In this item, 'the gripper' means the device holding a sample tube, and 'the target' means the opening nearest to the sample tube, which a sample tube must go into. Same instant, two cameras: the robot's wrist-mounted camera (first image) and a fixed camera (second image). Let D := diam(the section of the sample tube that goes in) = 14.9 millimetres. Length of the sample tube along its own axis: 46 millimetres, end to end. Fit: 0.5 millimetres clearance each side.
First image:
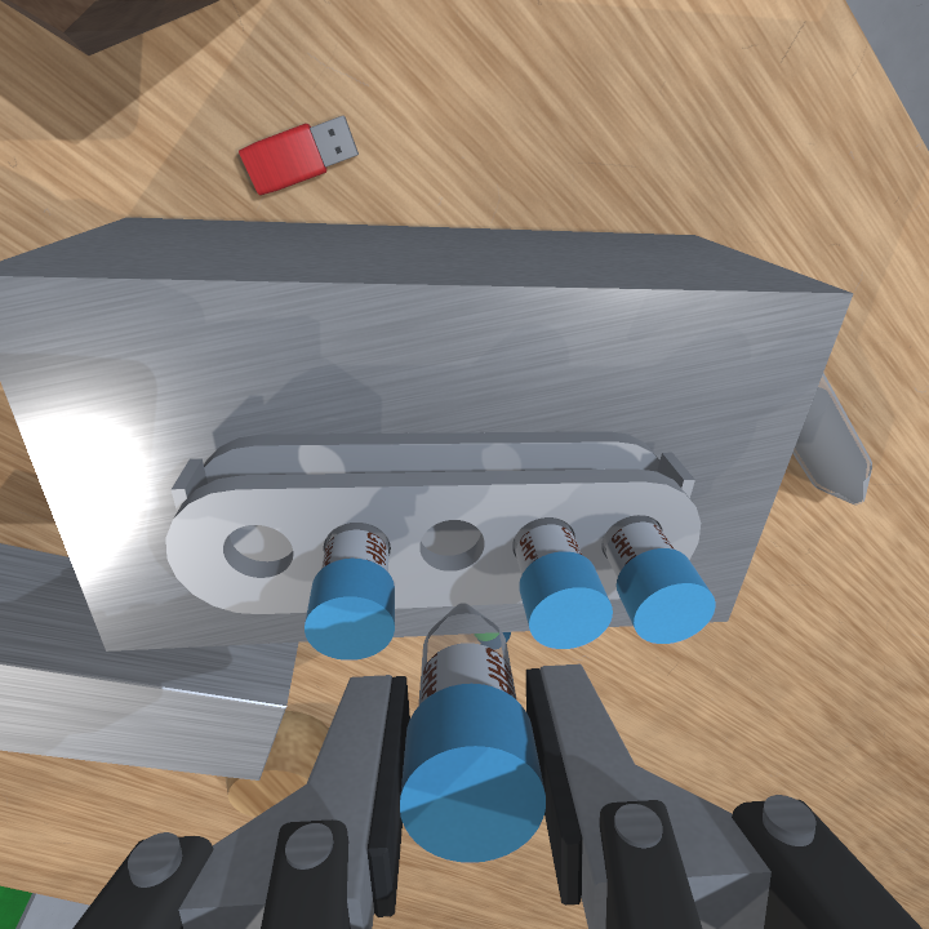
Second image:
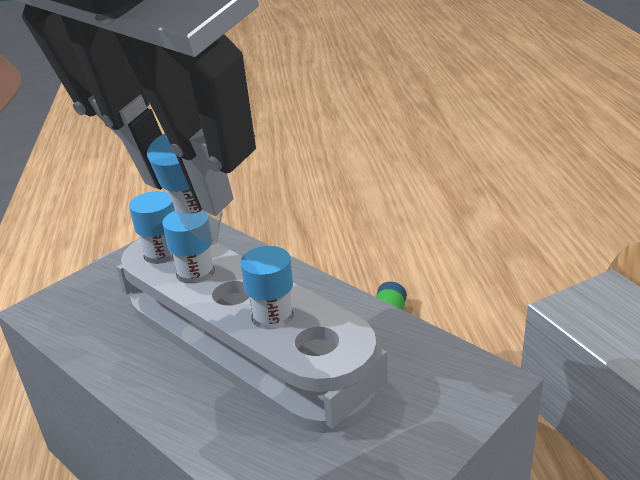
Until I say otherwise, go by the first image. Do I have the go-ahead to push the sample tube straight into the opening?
Not yet. Swing the sample tube's tail end 2.6 degrees right and 15.0 degrees away from the camera, pivoting on its tip. Move the sample tube 5.4 mm away from the camera. Then guide it straight in.
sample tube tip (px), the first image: (463, 611)
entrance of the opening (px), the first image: (452, 546)
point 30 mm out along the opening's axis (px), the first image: (465, 640)
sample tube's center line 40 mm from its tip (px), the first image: (471, 770)
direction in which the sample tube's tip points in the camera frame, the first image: [-0.03, -0.28, 0.96]
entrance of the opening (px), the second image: (232, 293)
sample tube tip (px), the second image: (212, 241)
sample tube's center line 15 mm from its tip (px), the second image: (200, 213)
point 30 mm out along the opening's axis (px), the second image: (221, 228)
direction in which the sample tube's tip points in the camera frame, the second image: [0.17, 0.67, 0.72]
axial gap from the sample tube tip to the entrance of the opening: 27.3 mm
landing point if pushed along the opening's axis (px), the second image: (222, 299)
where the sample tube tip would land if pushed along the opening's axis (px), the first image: (451, 528)
